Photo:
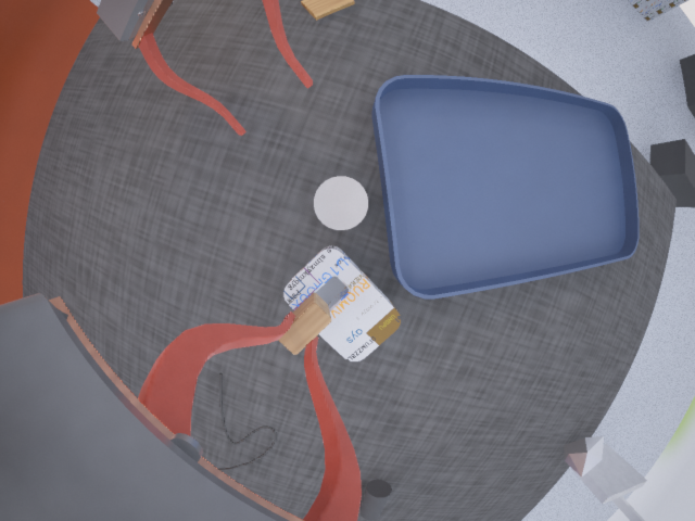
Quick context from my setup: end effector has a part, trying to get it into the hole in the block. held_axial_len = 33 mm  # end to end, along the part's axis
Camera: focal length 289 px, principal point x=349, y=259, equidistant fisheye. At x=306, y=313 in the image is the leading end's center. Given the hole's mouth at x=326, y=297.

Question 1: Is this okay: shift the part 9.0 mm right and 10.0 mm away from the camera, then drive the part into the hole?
No. That move goes the wrong way. Swing the part's tail end 4 degrees left and 6 degrees away from the camera, pivoting on its leading end. Shift the part 9.0 mm right and 10.0 mm toward the camera. Then push it straight in.
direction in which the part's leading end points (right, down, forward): [-0.12, -0.04, 0.99]
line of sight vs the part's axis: 13 degrees
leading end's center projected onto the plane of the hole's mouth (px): x=307, y=309
